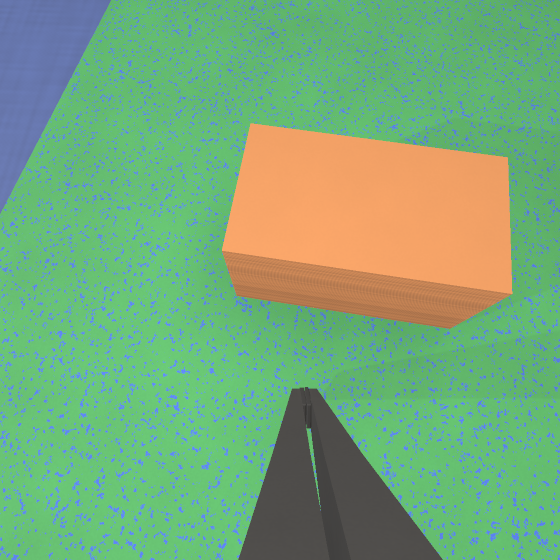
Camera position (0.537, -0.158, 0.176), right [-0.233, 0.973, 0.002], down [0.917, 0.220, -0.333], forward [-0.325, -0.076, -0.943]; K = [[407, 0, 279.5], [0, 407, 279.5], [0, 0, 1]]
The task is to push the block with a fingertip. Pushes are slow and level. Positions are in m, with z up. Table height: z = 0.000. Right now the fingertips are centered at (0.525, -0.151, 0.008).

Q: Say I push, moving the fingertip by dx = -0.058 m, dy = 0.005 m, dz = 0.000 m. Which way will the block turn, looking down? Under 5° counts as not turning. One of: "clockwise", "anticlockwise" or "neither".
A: neither
